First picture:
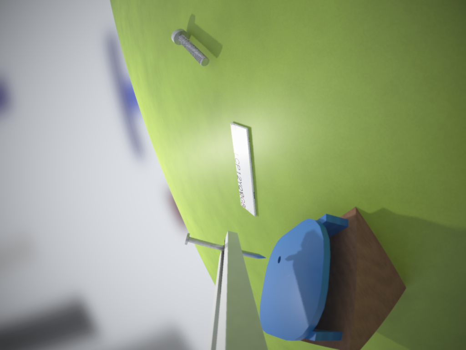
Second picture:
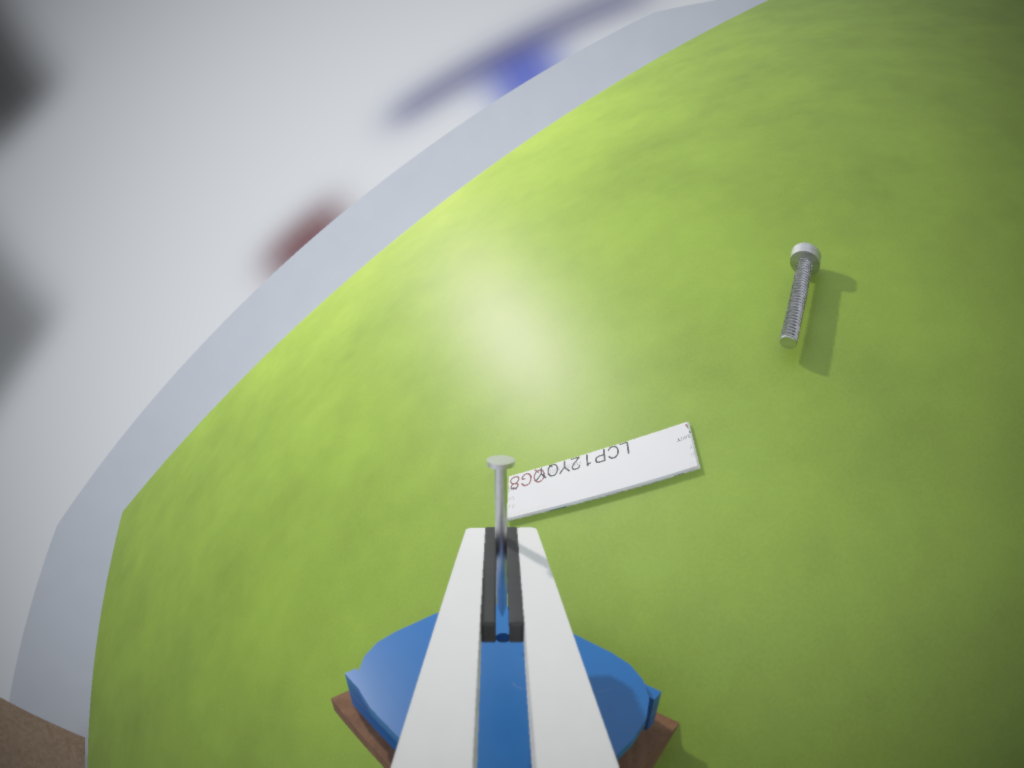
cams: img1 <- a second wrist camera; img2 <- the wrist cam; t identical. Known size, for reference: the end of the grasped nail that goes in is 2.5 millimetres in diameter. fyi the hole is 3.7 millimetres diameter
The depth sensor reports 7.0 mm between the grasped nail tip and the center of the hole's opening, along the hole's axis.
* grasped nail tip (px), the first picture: x=265, y=257
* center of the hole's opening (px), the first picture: x=279, y=259
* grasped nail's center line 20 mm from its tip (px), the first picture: x=225, y=248
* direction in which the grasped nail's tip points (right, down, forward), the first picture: [0.96, 0.27, 0.08]
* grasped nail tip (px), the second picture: x=502, y=616
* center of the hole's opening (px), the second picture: x=503, y=637
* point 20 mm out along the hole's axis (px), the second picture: x=502, y=567
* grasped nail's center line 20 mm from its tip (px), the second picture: x=501, y=541
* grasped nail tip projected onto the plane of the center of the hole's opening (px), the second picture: x=502, y=639
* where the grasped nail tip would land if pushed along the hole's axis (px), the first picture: x=279, y=260

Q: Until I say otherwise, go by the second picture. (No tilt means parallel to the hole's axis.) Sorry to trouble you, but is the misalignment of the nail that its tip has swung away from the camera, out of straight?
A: Yes

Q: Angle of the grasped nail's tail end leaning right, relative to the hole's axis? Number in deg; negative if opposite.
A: 0

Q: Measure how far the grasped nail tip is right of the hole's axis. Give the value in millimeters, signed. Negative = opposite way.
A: -0.2

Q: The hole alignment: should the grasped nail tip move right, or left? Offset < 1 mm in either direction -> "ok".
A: ok
